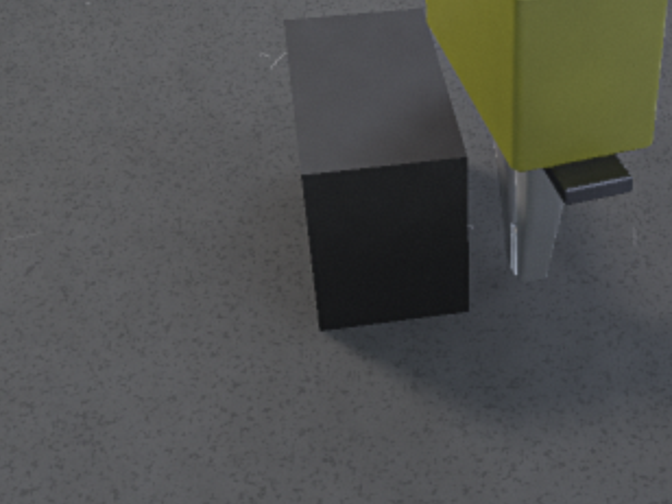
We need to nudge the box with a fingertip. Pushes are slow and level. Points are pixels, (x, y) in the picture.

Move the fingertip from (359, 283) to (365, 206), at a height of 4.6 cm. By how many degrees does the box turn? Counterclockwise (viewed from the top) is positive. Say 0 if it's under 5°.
0
